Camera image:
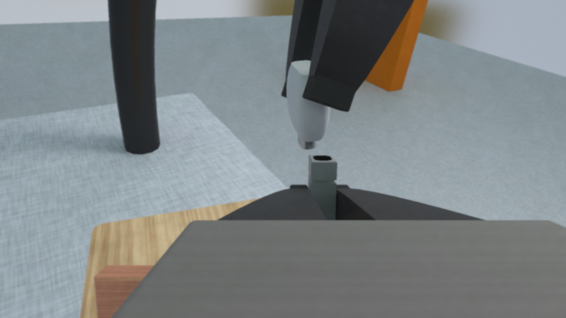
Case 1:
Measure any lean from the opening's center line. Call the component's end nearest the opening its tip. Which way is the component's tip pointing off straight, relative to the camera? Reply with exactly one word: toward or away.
away
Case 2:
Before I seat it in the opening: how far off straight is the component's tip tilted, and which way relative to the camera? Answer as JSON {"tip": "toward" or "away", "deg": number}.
{"tip": "away", "deg": 19}
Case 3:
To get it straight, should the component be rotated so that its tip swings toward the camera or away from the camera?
Toward the camera
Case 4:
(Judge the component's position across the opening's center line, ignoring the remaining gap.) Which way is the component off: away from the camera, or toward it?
away
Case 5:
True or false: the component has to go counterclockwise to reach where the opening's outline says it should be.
False.
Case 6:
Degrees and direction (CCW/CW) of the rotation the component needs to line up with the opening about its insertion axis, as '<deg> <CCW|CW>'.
12 CW
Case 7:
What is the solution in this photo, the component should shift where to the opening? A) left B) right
B
